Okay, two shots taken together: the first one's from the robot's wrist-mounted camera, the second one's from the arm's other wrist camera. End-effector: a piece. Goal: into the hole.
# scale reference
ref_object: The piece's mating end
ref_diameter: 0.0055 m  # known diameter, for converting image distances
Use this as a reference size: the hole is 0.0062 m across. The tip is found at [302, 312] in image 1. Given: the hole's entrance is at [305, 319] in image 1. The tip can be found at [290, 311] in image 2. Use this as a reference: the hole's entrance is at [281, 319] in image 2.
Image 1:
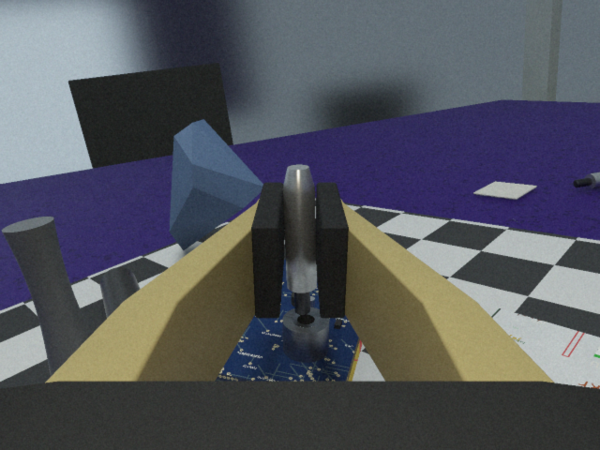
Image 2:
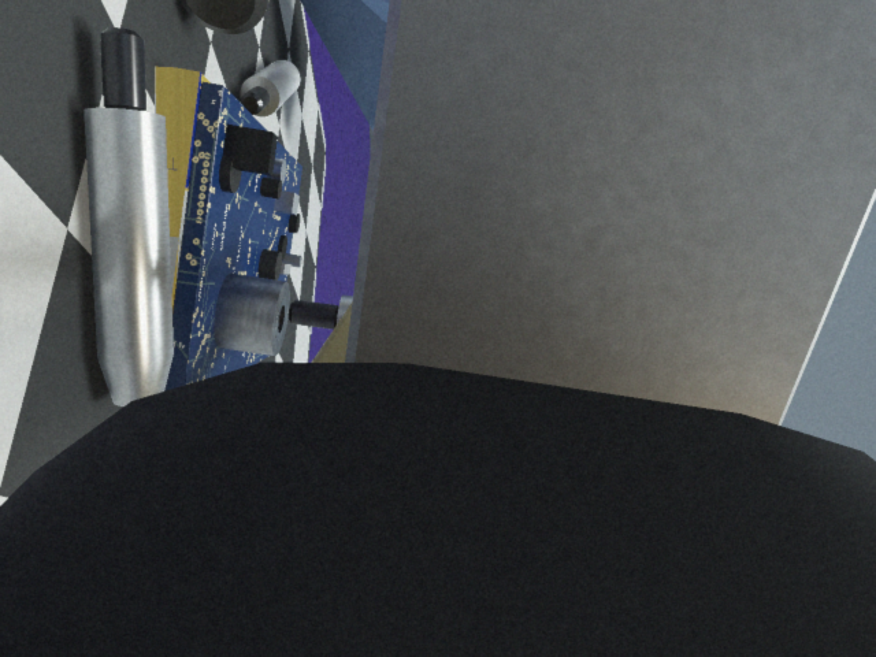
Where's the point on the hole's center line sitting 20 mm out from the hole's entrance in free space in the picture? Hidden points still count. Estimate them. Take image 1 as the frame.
[306, 268]
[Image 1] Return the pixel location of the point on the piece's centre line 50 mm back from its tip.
[298, 175]
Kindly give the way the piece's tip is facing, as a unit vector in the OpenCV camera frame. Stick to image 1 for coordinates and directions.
[0.03, 0.93, 0.37]
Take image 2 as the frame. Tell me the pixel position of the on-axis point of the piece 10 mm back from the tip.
[335, 317]
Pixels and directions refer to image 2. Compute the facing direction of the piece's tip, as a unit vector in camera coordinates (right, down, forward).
[-0.99, -0.13, -0.05]
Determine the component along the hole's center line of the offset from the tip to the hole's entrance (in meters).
0.0014 m
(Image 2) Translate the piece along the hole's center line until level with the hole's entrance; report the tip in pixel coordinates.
[284, 310]
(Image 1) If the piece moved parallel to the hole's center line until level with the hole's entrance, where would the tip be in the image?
[302, 315]
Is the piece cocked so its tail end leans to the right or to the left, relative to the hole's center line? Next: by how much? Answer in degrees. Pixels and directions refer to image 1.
left, 2 degrees
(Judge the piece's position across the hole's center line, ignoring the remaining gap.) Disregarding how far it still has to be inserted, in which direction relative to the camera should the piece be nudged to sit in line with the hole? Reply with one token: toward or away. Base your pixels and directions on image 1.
toward
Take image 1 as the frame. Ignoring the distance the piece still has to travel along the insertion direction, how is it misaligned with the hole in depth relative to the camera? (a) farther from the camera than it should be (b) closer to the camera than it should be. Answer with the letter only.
a
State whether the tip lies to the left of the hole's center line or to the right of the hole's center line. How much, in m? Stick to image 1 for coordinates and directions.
left, 0.0012 m
